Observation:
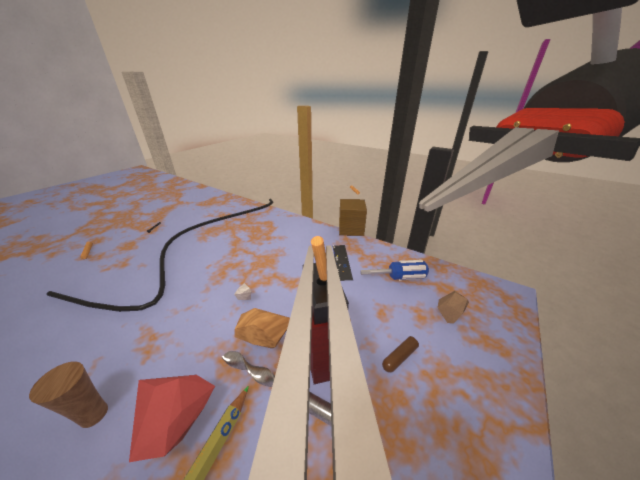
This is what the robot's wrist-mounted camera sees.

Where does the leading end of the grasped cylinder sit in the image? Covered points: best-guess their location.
(324,276)
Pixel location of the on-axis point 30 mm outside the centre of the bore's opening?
(322,242)
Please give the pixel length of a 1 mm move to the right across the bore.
1.5
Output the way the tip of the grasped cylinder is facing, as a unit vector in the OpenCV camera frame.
[0.13, 0.65, 0.75]
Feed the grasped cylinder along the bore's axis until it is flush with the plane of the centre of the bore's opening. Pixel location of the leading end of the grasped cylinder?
(324,281)
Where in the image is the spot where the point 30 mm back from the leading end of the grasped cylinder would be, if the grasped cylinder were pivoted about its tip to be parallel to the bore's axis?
(325,236)
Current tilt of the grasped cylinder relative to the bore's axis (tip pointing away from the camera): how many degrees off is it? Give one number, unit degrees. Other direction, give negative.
16
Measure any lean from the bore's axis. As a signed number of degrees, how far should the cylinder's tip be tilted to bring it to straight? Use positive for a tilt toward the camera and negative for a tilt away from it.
+16°
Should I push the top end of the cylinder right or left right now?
Right
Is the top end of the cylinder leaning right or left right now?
Left
